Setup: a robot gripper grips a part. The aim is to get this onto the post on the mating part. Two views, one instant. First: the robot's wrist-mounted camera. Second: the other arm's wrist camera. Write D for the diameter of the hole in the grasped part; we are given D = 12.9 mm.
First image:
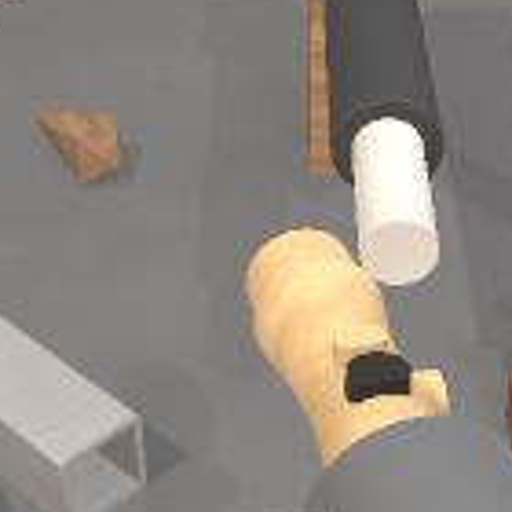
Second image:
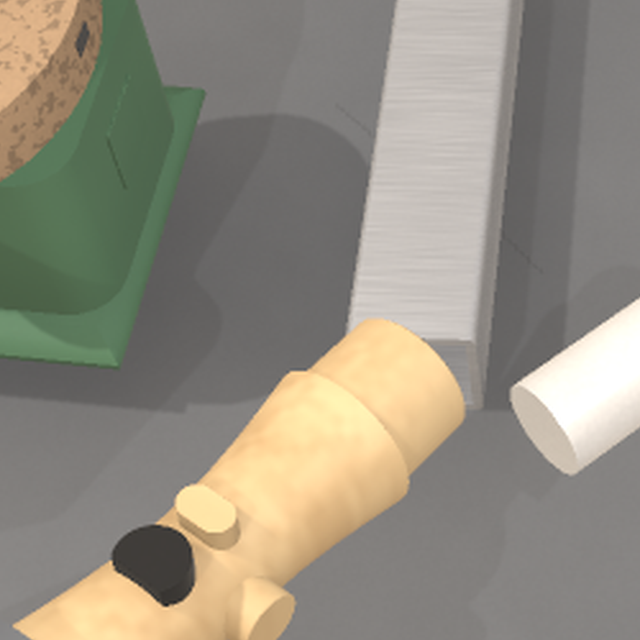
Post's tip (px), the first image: (399, 253)
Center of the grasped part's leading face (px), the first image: (299, 277)
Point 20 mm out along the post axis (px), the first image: (408, 336)
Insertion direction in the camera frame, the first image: [0.00, -0.55, 0.84]
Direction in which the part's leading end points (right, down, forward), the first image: [-0.24, -0.43, 0.87]
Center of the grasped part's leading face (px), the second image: (411, 373)
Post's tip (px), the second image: (543, 430)
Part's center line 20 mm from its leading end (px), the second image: (293, 485)
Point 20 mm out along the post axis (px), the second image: (401, 531)
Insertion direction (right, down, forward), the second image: [0.76, -0.55, 0.35]
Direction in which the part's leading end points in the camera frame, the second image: [0.58, -0.62, 0.53]
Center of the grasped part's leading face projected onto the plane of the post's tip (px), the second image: (460, 340)
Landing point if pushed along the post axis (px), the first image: (299, 249)
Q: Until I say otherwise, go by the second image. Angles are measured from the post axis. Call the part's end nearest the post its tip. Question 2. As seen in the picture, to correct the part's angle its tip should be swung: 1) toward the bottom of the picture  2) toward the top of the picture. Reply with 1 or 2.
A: 1
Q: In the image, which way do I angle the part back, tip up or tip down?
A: Tip down
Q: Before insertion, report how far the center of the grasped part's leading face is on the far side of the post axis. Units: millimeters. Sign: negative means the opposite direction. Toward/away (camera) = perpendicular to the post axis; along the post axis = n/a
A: +6.6
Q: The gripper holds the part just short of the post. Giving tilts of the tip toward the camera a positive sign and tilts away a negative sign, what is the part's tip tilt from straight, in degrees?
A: -13°
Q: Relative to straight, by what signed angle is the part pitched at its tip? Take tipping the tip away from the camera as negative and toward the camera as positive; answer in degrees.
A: -13°
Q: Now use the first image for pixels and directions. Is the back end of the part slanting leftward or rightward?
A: It slants rightward.
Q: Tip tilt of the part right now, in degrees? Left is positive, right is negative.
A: +14°
